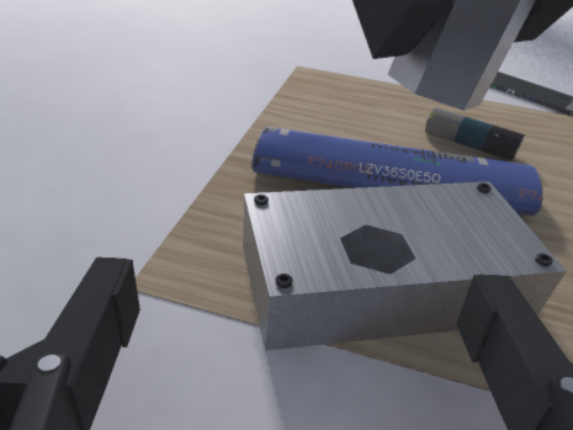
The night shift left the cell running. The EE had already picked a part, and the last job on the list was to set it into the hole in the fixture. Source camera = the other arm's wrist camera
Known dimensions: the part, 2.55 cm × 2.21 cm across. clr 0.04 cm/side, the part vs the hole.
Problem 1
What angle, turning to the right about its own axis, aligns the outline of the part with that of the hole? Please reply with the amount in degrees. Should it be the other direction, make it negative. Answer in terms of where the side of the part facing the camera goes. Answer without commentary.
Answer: -10
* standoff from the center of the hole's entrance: 55.5 mm
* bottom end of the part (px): x=433, y=90
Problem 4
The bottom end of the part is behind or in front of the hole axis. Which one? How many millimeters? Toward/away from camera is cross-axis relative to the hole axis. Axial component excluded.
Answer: in front, 1.6 mm
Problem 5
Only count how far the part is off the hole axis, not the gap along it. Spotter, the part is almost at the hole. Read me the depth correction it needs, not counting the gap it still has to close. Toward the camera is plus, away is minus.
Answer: -1.6 mm
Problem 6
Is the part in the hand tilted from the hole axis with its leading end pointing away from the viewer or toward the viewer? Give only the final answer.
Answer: toward
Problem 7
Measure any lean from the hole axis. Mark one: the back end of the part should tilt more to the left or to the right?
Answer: left
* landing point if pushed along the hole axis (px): x=385, y=253
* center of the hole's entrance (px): x=377, y=248
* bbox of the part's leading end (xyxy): [390, 72, 478, 110]
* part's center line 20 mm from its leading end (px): x=473, y=5
